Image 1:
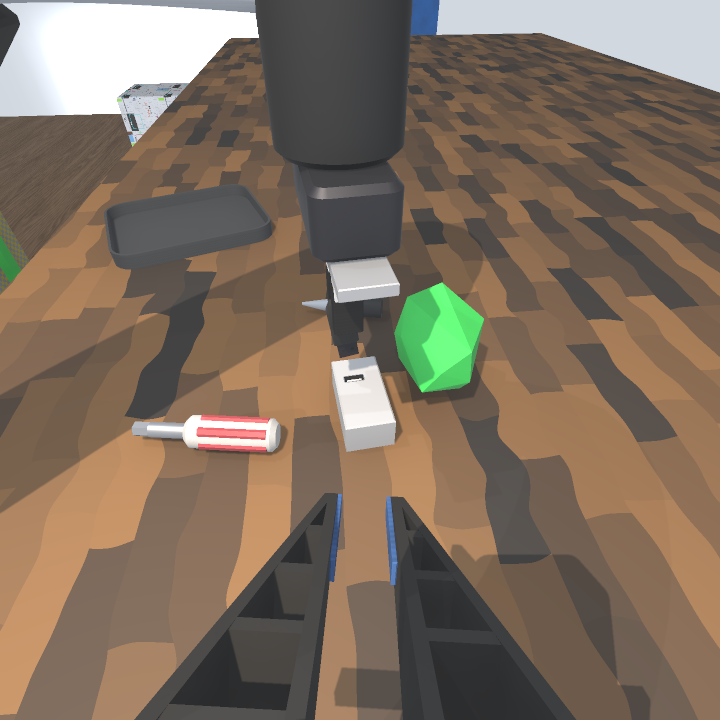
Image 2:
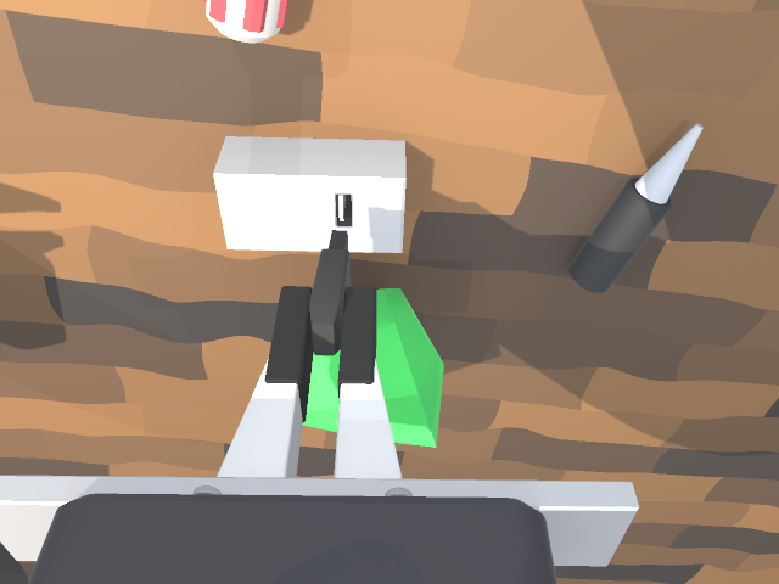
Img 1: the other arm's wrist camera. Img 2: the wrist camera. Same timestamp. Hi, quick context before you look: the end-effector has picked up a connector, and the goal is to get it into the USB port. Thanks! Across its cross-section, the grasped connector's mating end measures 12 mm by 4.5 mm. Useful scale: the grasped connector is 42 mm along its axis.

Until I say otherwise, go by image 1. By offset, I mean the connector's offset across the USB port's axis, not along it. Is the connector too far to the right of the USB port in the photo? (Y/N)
N
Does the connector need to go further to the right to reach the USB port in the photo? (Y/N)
Y
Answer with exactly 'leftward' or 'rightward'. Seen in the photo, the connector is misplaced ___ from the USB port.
leftward
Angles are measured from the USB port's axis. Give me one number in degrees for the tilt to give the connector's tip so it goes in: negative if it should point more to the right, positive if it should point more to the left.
+7°
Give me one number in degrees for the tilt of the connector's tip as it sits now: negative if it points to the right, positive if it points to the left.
-7°
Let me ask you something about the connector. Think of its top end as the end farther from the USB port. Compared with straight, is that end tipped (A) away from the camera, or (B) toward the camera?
B
